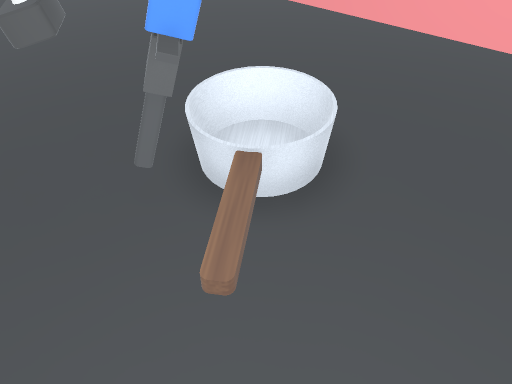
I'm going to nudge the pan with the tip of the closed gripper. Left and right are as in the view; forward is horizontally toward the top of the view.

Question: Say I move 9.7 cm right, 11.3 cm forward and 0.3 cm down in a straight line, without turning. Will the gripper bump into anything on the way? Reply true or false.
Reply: true
